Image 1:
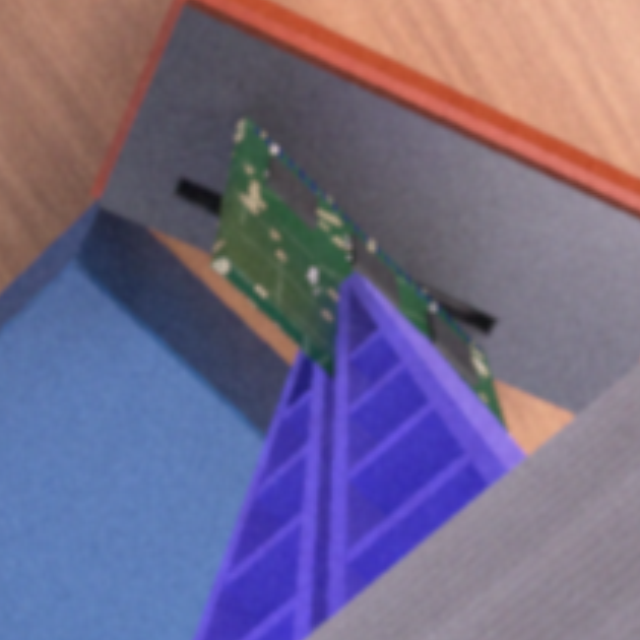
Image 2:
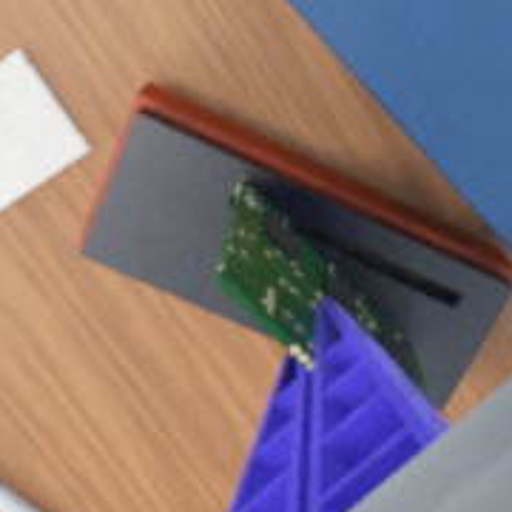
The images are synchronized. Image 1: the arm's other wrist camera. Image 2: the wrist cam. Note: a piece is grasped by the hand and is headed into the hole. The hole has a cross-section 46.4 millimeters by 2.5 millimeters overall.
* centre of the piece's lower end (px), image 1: (365, 241)
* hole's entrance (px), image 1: (338, 259)
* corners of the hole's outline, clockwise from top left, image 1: (182, 179), (495, 319), (486, 334), (174, 195)
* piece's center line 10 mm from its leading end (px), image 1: (368, 267)
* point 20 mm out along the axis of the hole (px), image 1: (341, 314)
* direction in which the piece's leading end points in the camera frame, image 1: [-0.02, -0.39, 0.92]
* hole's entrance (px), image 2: (347, 251)
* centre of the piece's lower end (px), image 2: (328, 267)
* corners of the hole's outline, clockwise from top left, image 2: (235, 192), (461, 295), (454, 306), (229, 204)
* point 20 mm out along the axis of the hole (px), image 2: (354, 287)
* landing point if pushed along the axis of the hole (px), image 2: (328, 265)
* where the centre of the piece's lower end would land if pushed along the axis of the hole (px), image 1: (365, 238)
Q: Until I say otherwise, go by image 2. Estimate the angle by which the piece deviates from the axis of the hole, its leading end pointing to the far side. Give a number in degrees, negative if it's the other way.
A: 0
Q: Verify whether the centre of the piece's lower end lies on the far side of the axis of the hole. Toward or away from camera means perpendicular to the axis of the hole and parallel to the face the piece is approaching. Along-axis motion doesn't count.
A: yes
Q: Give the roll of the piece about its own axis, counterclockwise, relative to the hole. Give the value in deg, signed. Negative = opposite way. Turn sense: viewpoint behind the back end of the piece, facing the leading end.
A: -20
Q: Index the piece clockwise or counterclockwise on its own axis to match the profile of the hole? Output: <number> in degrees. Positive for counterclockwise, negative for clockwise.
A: 20
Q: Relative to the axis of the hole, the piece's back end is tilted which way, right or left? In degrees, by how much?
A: 0°
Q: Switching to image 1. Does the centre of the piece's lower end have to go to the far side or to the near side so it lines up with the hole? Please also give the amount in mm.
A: 3 mm to the far side
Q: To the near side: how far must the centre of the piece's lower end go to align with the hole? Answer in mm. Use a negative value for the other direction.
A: -3
